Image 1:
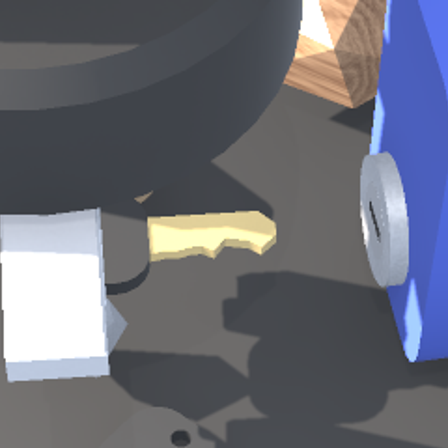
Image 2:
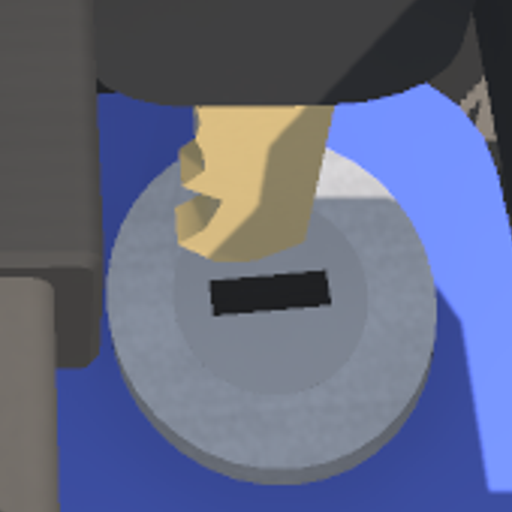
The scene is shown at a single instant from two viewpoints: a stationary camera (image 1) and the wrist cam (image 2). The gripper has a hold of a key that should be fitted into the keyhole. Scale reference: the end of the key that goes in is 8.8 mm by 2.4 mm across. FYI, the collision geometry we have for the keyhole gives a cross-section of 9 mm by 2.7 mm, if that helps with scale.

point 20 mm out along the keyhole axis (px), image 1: [271, 235]

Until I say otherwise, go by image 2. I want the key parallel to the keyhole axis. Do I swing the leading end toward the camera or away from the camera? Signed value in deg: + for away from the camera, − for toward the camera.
+1

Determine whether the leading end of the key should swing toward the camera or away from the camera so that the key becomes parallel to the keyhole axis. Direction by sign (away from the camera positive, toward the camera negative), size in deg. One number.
+1
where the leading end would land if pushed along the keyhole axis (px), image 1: [379, 218]
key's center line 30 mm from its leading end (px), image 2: [269, 27]

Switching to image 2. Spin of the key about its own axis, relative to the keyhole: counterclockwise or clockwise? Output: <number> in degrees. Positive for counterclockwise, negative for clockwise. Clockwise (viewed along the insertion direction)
-2

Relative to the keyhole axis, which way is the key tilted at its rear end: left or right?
right

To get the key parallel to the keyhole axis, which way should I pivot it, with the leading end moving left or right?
right

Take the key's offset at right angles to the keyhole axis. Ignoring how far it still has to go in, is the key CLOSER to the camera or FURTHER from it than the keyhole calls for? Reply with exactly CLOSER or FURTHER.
CLOSER
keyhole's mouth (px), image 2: [269, 293]
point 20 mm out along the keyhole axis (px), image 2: [266, 182]
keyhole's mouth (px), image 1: [374, 221]
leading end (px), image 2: [233, 243]
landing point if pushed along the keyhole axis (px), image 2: [240, 349]
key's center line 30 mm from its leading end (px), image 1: [115, 242]
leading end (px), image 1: [275, 232]
